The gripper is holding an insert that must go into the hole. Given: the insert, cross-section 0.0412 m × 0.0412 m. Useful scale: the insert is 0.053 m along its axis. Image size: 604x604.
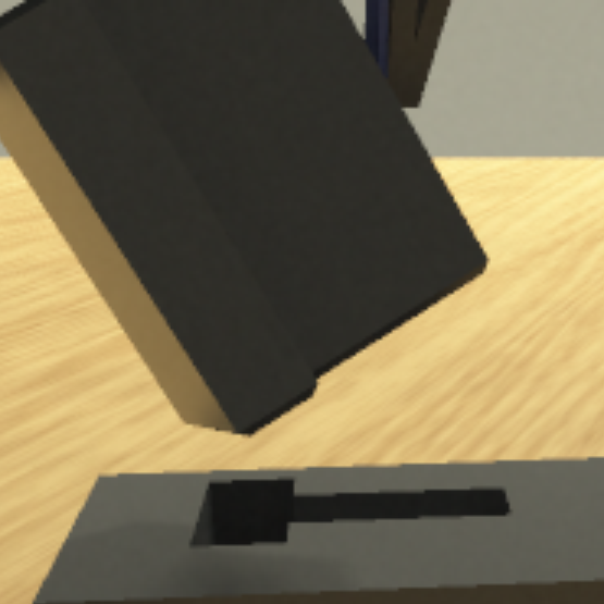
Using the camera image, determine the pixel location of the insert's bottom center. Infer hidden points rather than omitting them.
(346, 352)
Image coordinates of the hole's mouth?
(355, 506)
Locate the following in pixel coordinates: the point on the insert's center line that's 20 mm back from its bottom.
(261, 212)
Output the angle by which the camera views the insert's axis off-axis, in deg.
83°
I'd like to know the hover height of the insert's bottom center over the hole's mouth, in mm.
21.4 mm
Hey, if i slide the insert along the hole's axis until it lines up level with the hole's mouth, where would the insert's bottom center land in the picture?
(357, 515)
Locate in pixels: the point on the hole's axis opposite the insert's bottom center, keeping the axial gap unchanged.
(343, 346)
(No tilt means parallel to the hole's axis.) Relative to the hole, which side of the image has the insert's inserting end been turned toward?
Right
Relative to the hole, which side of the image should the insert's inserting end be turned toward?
Left
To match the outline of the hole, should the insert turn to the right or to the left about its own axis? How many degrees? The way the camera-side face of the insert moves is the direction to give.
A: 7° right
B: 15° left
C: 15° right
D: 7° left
B
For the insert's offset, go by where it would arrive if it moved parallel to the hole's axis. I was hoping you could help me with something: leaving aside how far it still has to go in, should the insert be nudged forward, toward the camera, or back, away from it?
back
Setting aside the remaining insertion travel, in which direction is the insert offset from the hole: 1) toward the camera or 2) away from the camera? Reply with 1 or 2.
1
